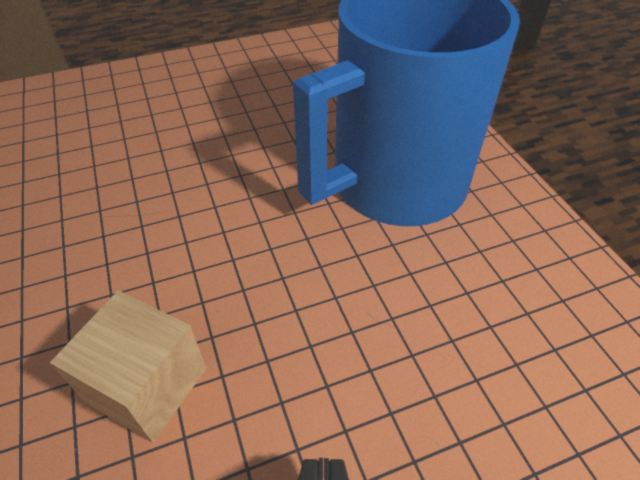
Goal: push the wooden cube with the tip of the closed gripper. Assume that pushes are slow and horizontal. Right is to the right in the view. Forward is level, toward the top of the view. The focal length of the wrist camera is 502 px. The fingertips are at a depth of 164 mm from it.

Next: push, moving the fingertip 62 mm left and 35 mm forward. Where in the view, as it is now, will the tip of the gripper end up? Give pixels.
[155, 374]

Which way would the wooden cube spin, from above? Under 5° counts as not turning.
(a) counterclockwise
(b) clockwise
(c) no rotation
c

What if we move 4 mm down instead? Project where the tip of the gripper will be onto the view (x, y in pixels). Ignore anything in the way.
[323, 476]

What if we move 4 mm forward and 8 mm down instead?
[323, 466]

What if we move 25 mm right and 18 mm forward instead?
[395, 417]
